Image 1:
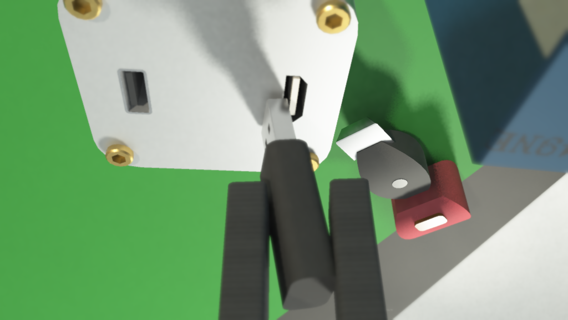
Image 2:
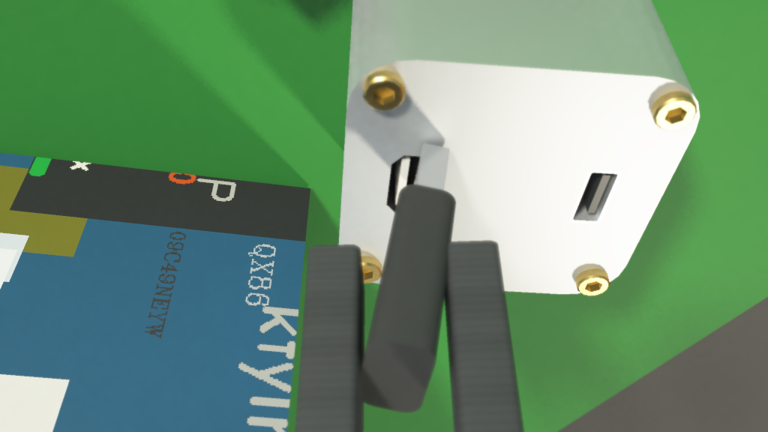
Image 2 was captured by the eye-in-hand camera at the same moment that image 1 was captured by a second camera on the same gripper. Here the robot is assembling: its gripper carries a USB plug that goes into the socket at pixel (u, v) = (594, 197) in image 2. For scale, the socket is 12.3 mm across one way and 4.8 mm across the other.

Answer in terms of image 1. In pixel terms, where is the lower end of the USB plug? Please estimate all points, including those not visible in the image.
[273, 115]
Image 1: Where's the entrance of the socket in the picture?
[135, 92]
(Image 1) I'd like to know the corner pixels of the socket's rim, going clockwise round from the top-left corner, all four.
[119, 70], [143, 71], [149, 112], [128, 111]
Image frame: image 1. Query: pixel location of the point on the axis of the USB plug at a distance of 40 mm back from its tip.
[308, 283]
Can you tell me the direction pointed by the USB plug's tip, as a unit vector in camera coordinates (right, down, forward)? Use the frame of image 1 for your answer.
[-0.17, -0.81, 0.55]
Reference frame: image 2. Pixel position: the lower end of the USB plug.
[430, 172]
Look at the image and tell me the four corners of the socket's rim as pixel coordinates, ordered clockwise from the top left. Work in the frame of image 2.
[591, 171], [618, 173], [597, 221], [572, 220]
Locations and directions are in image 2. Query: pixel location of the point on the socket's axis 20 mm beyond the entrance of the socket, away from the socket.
[618, 287]
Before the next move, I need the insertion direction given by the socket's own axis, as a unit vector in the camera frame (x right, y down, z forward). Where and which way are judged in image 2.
[0.00, -0.73, 0.68]
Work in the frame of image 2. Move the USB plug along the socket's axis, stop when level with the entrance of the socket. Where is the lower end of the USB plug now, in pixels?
[430, 168]
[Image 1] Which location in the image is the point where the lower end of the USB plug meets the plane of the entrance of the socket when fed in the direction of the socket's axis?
[273, 113]
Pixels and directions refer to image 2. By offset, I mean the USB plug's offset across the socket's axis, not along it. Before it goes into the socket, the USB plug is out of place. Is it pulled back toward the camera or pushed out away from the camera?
Pulled back
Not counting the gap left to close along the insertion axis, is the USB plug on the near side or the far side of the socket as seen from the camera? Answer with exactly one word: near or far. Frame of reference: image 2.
near
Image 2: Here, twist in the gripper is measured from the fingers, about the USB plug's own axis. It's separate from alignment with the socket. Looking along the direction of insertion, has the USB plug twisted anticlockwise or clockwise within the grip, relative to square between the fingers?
clockwise
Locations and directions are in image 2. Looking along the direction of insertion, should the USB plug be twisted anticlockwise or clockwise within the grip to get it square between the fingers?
anticlockwise
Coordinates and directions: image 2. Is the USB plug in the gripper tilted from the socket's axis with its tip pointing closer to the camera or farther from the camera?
Farther
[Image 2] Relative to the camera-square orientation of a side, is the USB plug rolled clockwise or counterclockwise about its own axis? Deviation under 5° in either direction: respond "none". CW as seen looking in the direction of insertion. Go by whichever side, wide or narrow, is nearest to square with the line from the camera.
none
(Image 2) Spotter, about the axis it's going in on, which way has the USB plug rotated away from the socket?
Clockwise
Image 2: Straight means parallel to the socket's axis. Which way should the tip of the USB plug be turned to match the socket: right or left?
Left
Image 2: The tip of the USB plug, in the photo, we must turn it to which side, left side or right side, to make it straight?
left
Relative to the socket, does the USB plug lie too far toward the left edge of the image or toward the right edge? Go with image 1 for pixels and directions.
It lies too far toward the right edge.
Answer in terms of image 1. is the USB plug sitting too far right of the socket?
yes
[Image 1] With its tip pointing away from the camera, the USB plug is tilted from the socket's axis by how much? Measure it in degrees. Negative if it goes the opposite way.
-2
